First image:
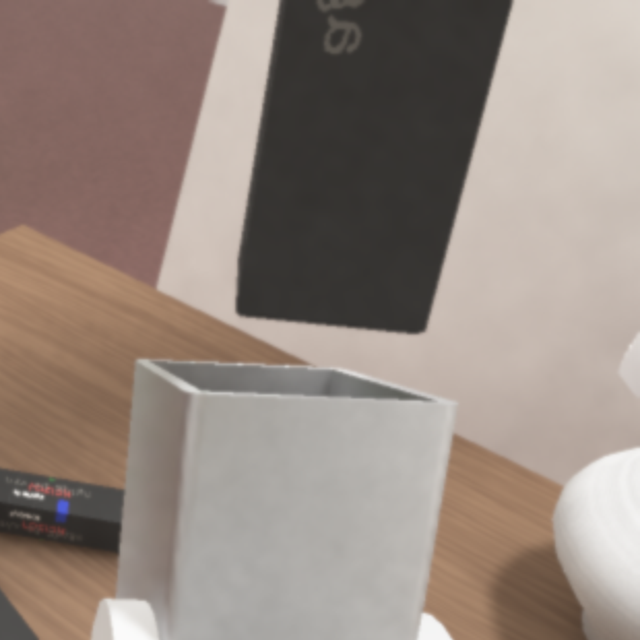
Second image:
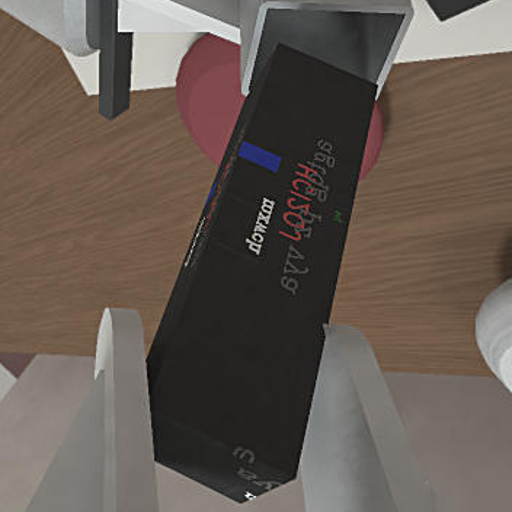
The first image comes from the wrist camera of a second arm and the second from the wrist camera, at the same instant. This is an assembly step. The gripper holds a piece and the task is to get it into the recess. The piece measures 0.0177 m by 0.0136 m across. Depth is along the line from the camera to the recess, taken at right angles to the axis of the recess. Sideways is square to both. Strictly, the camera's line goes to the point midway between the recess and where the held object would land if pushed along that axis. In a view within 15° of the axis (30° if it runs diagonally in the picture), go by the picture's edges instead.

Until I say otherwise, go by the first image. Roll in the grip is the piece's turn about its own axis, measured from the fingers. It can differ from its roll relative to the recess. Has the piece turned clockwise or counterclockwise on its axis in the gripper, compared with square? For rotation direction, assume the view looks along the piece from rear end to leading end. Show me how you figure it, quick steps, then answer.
Across its leading end, its midline runs from (241, 288) to (401, 303)
Square in the fingers, that would run from (241, 290) to (399, 301)
So it's rolled about 6° clockwise
So: Clockwise
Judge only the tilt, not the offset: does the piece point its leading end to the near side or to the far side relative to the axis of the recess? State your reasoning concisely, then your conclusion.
If it were straight, the piece would be seen about 89° from end-on
It's seen about 75° from end-on
Its rear end leans 89 - 75 = 14° to the near side, so its leading end points to the far side
So: Far side
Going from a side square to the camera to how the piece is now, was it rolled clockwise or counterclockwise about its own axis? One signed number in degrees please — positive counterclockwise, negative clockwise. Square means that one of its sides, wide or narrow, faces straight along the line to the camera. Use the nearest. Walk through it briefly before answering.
Across its leading end, its midline runs from (241, 288) to (401, 303)
Square to the camera, that would run from (241, 285) to (401, 305)
So it's rolled about 6° counterclockwise
So: 6
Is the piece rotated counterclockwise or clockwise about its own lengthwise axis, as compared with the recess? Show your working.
Across its leading end, its midline runs from (241, 288) to (401, 303)
Matched to the recess, that would run from (243, 293) to (396, 298)
So it's rolled about 14° clockwise
So: Clockwise
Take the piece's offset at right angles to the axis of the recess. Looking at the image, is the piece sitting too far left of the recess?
No
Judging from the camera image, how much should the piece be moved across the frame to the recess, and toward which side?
2.7 mm toward the left
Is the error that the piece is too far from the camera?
No
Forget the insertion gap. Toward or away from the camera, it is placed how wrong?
Too much toward the camera
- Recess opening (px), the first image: (275, 378)
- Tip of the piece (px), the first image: (319, 295)
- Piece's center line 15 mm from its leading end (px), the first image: (360, 100)
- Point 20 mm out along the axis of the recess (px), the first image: (304, 134)
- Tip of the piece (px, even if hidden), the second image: (308, 90)
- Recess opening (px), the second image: (321, 55)
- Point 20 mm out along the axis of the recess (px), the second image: (331, 133)
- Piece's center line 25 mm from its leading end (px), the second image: (278, 190)
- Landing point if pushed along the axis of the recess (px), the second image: (305, 64)
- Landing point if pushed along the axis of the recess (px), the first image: (308, 382)
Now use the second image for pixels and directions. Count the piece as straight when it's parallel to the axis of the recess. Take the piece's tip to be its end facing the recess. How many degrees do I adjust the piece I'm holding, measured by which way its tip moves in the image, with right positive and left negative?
-13°
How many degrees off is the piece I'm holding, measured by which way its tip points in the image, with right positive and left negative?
13°
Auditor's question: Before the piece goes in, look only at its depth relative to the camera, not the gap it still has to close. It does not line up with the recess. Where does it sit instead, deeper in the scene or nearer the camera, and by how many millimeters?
Deeper in the scene, 1.4 mm
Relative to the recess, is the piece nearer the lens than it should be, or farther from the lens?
Farther
